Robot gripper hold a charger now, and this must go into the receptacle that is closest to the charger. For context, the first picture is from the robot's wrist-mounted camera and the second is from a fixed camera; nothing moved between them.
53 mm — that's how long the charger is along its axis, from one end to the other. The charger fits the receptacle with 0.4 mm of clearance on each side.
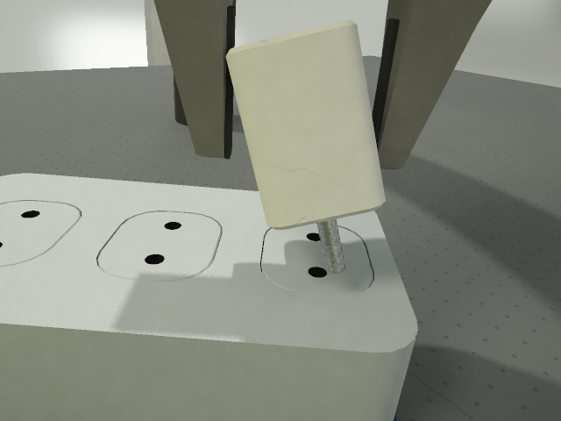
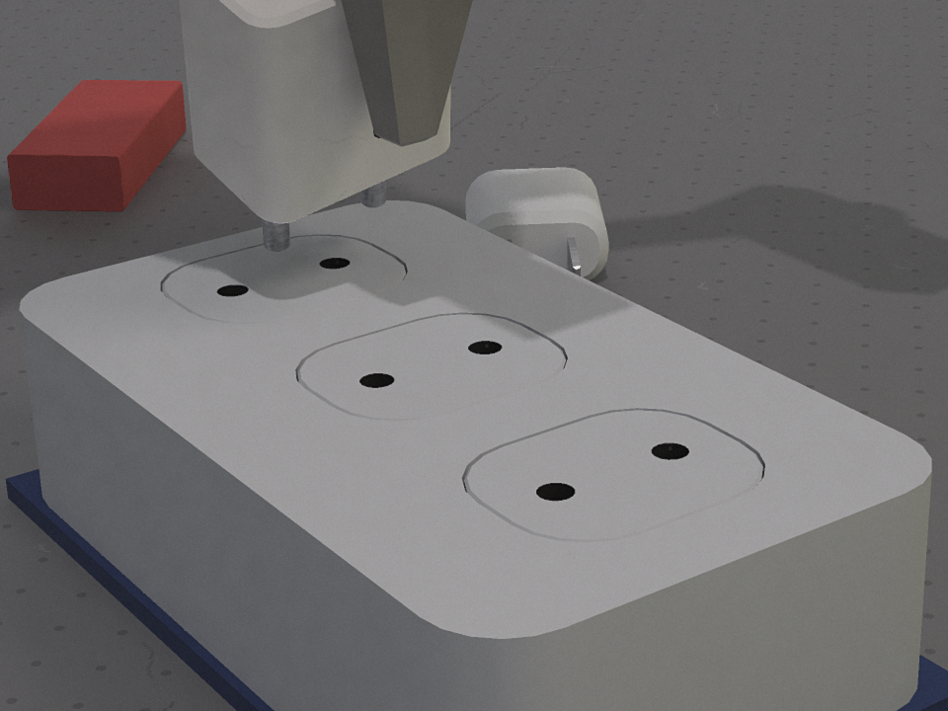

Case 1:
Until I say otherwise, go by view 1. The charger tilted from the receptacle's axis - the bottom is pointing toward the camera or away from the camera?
Toward

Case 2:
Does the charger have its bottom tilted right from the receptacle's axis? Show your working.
Bottom at [332, 255]
50 mm back along its center line: [291, 54]
If it were straight, that would be at [362, 50]
The difference has a component of 71.6 px left
At about 4.6 px/mm, that's 71.6 / 4.6 = 15.6 mm
Its upper end leans asin(15.6 / 50) = 18° that way, so its bottom points right
Answer: Yes

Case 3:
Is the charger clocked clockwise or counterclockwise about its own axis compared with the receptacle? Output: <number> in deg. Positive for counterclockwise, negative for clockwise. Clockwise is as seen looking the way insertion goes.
2

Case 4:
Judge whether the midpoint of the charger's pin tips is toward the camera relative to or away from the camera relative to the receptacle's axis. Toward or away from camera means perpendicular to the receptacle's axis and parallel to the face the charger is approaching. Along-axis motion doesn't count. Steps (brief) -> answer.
View 1: bottom at [332, 255], receptacle at [316, 253]
View 2: bottom at [325, 223], receptacle at [284, 276]
Let g be the gap along the axis, d the offset away from view 1's camera, and s the offset to the right in view 1
s ≈ 4.5 mm
In view 1 it looks 0.1 mm out along the axis: 0.86 g + 0.52 d - 0.01 s = 0.1
In view 2 it looks 7.4 mm across the axis (right is positive): -0.93 d - 0.36 s = 7.4
Solving: g = 6.0 mm, d = -9.7 mm
Answer: Toward

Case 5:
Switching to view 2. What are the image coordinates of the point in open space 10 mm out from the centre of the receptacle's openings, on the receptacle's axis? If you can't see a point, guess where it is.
[280, 218]

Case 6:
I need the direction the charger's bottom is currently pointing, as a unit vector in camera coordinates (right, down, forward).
[-0.01, 0.73, 0.69]

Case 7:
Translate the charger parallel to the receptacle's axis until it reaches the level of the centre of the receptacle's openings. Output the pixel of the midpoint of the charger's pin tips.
[327, 256]

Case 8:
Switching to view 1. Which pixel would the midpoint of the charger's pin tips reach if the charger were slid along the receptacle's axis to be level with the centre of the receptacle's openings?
[329, 274]

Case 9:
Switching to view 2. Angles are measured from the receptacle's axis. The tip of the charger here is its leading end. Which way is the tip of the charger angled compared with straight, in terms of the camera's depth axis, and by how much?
Away from the camera, 19°

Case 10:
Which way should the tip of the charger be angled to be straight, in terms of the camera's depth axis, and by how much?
Toward the camera, 19°
